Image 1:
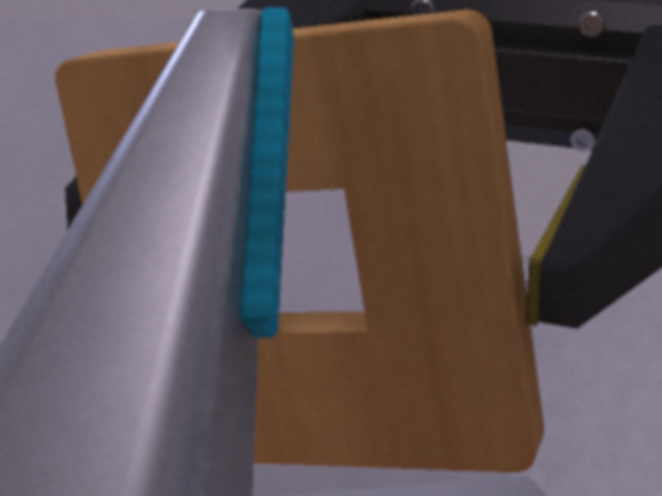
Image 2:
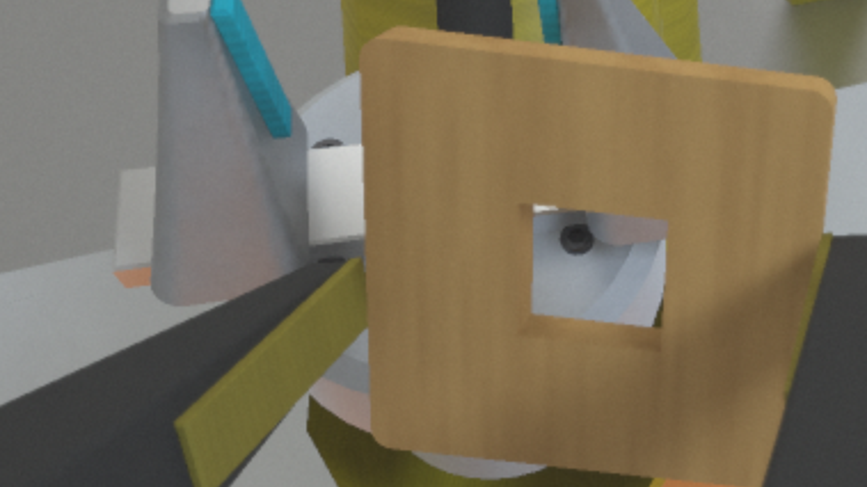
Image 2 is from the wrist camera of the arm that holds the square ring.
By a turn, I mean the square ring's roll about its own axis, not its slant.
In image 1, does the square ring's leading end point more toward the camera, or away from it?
Toward
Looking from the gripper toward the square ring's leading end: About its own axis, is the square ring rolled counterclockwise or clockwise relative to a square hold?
Clockwise
